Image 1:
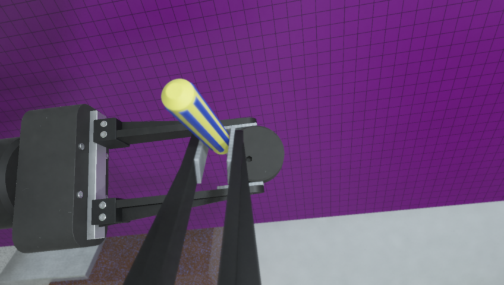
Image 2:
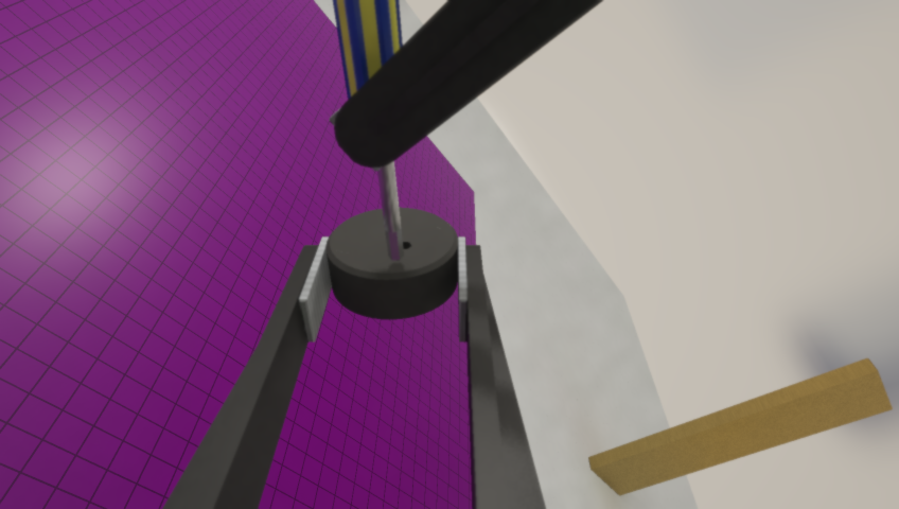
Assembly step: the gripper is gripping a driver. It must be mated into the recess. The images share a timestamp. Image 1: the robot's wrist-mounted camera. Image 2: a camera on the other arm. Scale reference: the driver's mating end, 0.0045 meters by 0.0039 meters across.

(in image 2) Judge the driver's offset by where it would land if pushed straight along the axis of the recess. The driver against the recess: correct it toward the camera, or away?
away

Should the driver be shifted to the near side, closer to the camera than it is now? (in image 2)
No

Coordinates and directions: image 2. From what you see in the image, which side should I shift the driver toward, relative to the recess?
The right

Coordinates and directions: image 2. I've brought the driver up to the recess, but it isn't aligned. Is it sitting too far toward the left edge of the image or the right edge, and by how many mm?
The left edge, 2.5 mm

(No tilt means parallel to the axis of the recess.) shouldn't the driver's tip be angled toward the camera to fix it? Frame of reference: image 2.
yes

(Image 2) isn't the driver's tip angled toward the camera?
no

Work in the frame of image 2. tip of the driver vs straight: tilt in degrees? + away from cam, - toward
+4°

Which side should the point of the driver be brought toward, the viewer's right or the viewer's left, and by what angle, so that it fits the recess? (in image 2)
The viewer's left, 2°
